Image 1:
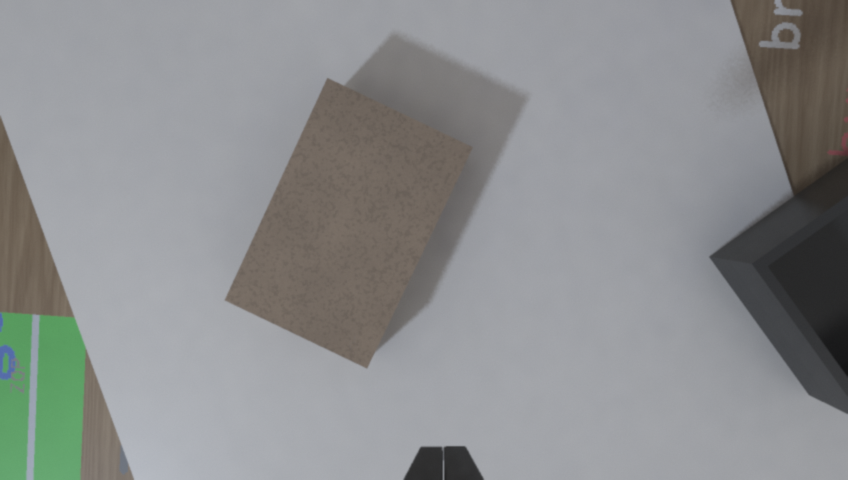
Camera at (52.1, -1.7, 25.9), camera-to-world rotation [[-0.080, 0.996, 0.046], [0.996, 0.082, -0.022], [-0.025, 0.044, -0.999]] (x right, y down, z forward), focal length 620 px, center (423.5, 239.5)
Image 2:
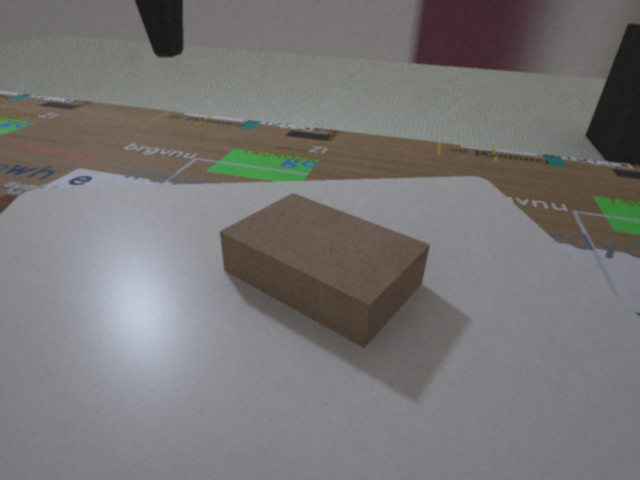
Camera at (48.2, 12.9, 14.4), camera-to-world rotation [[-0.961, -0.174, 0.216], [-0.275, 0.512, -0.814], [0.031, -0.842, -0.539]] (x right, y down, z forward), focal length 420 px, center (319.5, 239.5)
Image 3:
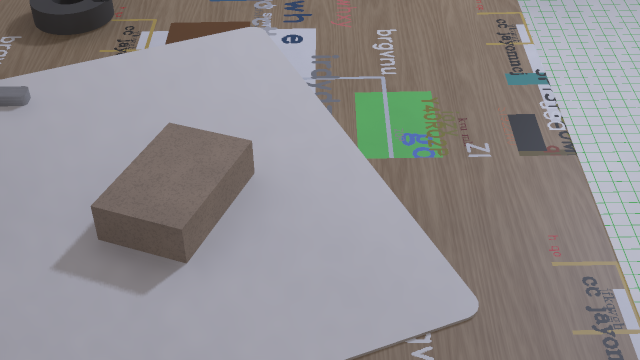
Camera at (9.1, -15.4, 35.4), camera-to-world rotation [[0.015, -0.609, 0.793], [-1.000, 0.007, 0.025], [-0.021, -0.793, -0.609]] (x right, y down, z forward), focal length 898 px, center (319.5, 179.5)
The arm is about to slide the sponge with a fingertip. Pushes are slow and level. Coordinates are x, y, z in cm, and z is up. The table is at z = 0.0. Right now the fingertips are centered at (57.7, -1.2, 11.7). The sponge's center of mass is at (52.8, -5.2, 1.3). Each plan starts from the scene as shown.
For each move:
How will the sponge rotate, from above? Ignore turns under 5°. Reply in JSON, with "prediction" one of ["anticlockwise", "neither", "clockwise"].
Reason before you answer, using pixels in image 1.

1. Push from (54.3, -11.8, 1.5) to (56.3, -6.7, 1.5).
Center of mass: (352, 224)
Path: (183, 249) to (307, 308)
Looking along the push, its line passes 3.8 cm right of the center of mass.
Pushing on the right turns it counterclockwise.
Answer: {"prediction": "anticlockwise"}

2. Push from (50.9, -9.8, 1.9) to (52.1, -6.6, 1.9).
Center of mass: (352, 224)
Path: (236, 165) to (314, 203)
Looking along the push, its line passes 0.2 cm left of the center of mass.
That leaves almost no lever to turn it.
Answer: {"prediction": "neither"}

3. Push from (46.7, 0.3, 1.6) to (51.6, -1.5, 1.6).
Center of mass: (352, 224)
Path: (504, 78) to (445, 200)
Looking along the push, its line passes 3.0 cm left of the center of mass.
Pushing on the left turns it clockwise.
Answer: {"prediction": "clockwise"}

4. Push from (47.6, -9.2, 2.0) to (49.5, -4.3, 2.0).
Center of mass: (352, 224)
Path: (254, 82) to (377, 141)
Looking along the push, its line passes 3.4 cm left of the center of mass.
Pushing on the left turns it clockwise.
Answer: {"prediction": "clockwise"}

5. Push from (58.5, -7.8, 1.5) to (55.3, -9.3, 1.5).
Center of mass: (352, 224)
Path: (275, 361) to (243, 277)
Looking along the push, its line passes 4.8 cm left of the center of mass.
Pushing on the left turns it clockwise.
Answer: {"prediction": "clockwise"}

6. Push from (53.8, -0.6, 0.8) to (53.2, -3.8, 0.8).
Center of mass: (352, 224)
Path: (465, 258) to (386, 235)
Looking along the push, its line passes 0.1 cm left of the center of mass.
That leaves almost no lever to turn it.
Answer: {"prediction": "neither"}
